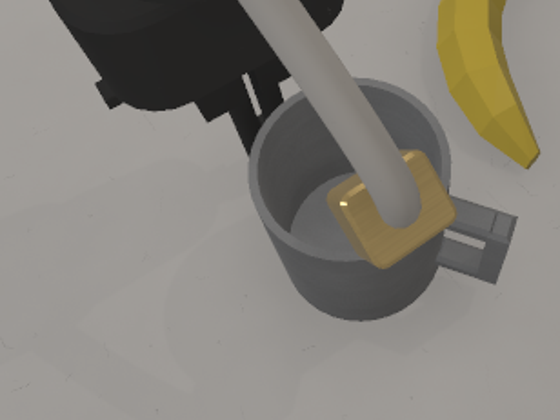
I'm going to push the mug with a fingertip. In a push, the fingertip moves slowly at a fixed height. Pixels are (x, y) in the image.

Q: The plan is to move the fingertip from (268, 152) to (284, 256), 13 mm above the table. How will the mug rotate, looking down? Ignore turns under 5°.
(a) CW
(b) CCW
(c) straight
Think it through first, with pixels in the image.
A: In the image, it goes mostly down.
The center of mass is at (371, 216). Projected to the push's height, it's at (373, 234).
The push's line passes left of the center of mass.
Pushing down, left of the center of mass, turns it counterclockwise.
Answer: b
